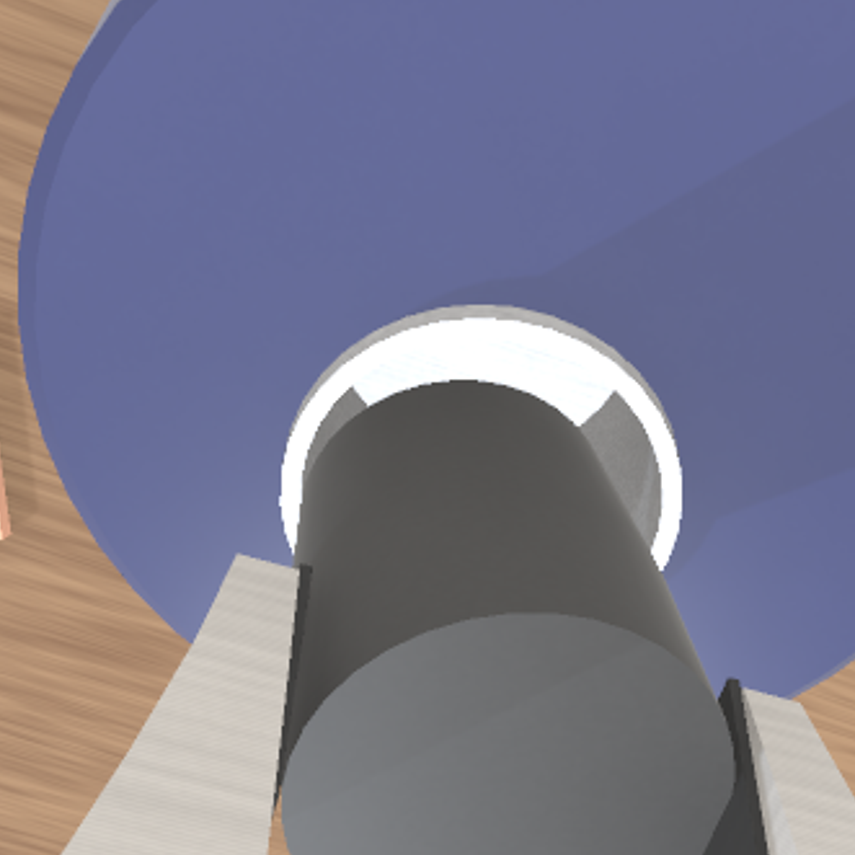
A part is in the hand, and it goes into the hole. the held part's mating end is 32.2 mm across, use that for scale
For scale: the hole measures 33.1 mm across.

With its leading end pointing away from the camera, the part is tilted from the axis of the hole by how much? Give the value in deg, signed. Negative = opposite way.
-2
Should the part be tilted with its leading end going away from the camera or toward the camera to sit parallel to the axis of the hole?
Away
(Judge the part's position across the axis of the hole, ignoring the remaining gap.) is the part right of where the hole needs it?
no
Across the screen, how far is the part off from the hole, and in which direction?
2.4 mm to the left
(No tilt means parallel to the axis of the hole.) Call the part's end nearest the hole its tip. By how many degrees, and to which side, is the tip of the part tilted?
7° to the left
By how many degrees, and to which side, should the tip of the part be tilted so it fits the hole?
7° to the right
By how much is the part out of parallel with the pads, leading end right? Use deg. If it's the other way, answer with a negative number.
-7
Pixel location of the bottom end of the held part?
(454, 517)
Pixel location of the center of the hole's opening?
(481, 503)
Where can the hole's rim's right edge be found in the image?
(661, 508)
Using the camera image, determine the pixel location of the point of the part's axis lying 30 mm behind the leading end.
(495, 724)
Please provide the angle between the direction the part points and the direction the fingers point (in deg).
7°
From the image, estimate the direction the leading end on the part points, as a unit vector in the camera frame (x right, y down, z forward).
[-0.12, -0.61, 0.78]
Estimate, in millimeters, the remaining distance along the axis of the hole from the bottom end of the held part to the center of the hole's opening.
3.0 mm
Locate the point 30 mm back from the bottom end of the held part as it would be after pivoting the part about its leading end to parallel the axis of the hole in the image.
(447, 715)
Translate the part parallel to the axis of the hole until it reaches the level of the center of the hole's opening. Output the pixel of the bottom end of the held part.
(455, 501)
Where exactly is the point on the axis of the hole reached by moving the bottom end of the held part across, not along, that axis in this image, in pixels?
(481, 520)
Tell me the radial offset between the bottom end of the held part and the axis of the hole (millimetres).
2.4 mm
